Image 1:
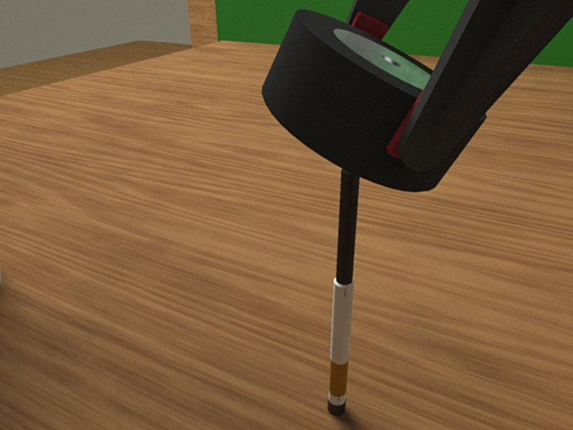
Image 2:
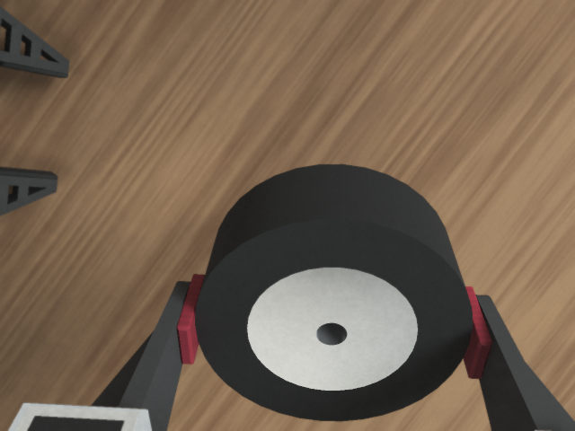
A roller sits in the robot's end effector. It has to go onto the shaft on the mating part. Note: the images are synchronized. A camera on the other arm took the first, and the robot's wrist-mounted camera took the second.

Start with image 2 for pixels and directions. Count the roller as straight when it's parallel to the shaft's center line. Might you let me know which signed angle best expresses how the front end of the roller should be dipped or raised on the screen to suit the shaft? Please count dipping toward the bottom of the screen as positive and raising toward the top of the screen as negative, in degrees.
+25°
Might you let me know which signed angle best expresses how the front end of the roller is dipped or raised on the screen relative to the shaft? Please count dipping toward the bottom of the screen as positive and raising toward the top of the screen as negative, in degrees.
-25°
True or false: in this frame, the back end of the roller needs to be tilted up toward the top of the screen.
True
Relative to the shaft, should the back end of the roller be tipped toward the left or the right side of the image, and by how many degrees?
Toward the right side, 8 degrees
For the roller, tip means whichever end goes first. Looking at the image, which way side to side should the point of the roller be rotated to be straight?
Left
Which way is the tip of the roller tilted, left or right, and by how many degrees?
Right, 8 degrees
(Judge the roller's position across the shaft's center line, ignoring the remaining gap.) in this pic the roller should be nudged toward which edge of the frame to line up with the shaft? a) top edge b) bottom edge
b
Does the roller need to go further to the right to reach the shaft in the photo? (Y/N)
Y
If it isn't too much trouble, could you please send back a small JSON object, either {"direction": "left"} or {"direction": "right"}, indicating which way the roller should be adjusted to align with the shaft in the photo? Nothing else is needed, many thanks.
{"direction": "right"}
